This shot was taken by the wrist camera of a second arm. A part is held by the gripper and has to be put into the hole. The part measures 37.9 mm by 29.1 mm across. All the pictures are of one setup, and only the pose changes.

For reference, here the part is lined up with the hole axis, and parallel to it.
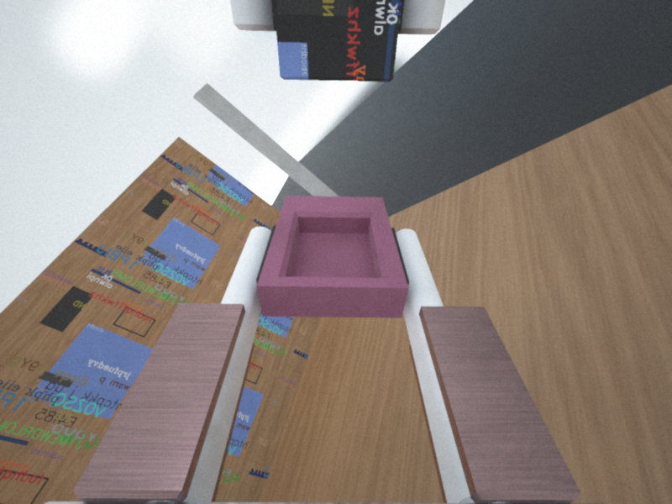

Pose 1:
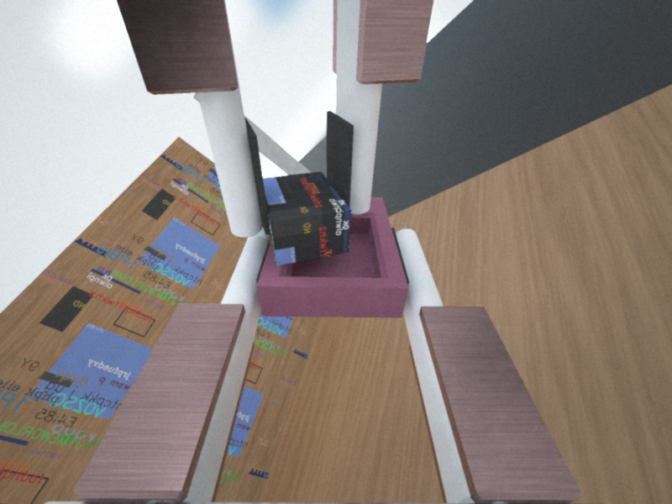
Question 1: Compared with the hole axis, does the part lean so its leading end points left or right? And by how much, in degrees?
0.0°
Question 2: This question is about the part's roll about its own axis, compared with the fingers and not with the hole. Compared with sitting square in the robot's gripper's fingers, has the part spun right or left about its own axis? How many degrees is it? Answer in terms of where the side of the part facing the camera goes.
3.5° left
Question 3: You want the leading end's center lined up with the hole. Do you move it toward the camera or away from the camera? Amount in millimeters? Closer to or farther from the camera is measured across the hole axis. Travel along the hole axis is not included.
3 mm toward
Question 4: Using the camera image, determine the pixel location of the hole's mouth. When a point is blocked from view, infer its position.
(334, 239)
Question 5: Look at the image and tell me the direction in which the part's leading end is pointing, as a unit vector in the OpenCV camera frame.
[-0.02, 0.81, 0.58]

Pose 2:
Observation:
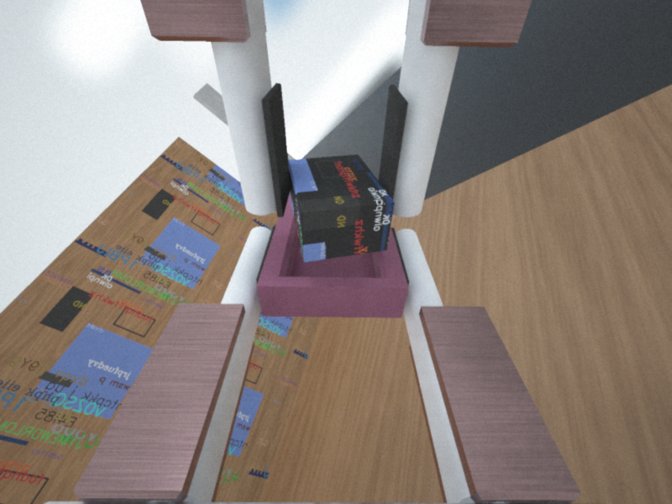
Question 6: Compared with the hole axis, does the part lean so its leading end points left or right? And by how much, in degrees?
0.2° right
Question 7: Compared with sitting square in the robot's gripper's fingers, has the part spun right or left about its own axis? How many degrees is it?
13.3° right
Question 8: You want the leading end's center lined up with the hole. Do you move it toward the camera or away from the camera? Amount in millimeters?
8 mm away
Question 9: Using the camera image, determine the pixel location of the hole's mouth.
(334, 239)
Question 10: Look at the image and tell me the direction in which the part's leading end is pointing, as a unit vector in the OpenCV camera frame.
[-0.02, 0.78, 0.63]

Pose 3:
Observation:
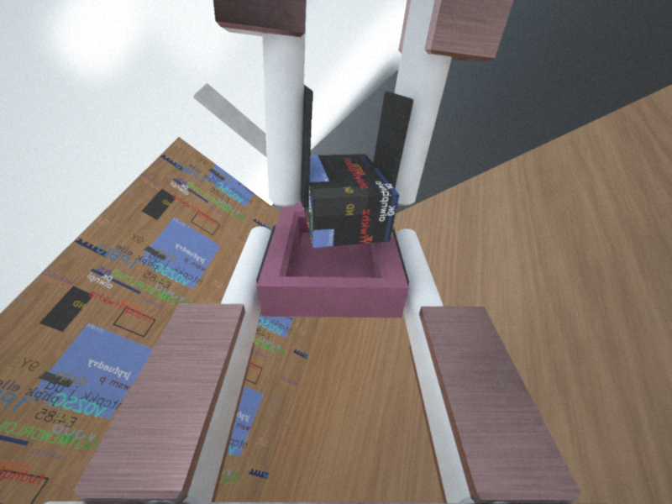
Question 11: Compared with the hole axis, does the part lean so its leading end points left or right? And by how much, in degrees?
2.1° left
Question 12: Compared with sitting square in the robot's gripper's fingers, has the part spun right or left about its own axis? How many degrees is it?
0.2° right
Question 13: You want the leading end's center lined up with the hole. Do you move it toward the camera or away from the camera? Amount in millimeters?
0 mm
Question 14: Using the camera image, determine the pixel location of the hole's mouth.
(334, 239)
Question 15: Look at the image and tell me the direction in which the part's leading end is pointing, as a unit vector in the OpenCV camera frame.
[-0.05, 0.80, 0.59]

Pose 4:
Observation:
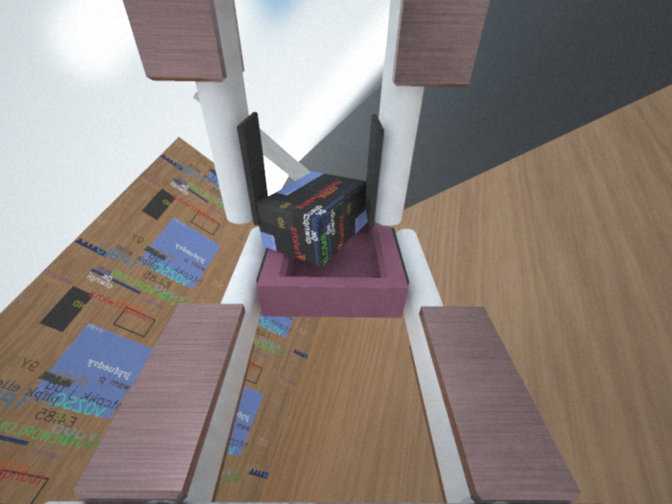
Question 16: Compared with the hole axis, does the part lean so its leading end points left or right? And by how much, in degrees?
3.5° right
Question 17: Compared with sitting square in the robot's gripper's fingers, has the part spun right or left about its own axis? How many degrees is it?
31.5° left
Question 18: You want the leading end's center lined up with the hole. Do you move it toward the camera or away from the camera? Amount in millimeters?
2 mm toward
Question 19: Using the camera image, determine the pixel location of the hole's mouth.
(334, 239)
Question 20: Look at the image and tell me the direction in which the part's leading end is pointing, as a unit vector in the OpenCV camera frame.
[0.04, 0.83, 0.56]
